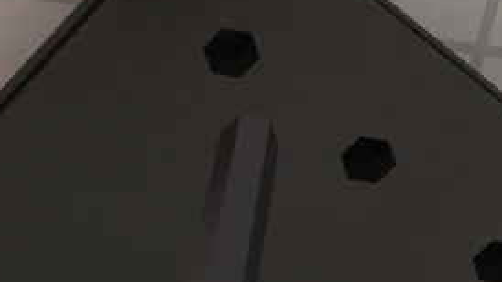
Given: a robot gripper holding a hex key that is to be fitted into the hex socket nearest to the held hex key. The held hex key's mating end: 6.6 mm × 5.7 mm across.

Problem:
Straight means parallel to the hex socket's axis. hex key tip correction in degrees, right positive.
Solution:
-13.8
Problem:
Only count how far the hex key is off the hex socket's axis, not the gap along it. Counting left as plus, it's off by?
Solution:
0.6 mm
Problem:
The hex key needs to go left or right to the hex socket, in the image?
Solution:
Right
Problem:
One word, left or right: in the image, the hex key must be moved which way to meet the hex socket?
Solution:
right
